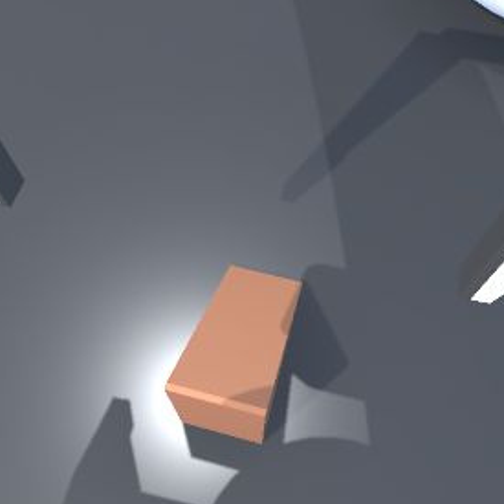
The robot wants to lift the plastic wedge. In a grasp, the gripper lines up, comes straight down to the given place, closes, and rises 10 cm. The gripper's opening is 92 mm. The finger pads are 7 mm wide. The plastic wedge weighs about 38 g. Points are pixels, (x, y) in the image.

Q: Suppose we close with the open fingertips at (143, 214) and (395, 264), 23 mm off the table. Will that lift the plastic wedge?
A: No
